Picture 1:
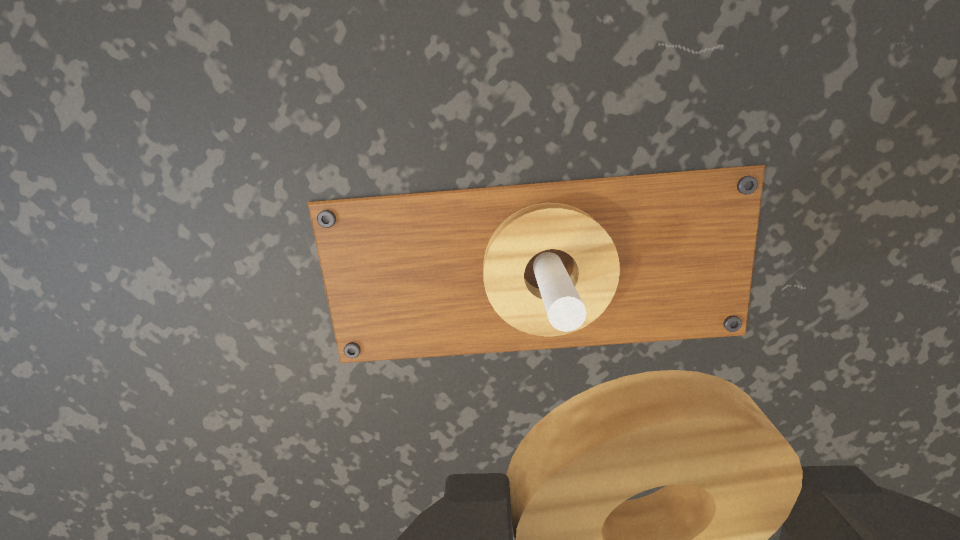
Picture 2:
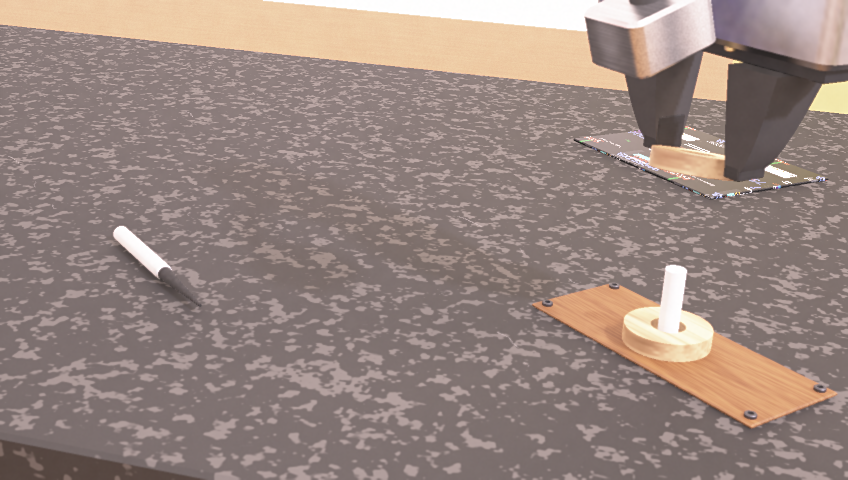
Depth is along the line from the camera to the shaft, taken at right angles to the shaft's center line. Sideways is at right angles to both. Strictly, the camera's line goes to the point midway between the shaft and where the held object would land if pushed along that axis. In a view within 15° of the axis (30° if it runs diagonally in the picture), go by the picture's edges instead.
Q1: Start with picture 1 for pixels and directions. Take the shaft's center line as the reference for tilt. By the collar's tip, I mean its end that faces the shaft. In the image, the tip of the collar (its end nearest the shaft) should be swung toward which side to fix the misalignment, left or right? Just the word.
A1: right
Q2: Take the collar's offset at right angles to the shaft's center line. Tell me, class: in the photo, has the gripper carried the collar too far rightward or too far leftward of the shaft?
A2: It has carried it too far rightward.
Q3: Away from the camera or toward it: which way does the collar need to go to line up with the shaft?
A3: toward
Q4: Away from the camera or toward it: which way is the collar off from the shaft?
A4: away
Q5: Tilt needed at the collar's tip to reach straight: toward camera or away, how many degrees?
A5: Away, 12°
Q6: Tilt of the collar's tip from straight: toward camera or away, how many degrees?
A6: Toward, 12°
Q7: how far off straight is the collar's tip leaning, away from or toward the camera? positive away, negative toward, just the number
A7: -12°
